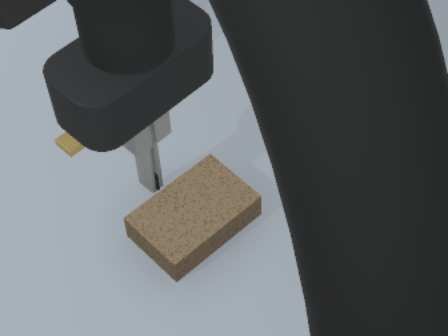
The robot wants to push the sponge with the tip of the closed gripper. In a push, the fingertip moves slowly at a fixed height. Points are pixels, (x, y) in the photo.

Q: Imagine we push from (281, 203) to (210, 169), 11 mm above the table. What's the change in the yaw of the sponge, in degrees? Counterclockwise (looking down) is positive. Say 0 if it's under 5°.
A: 11
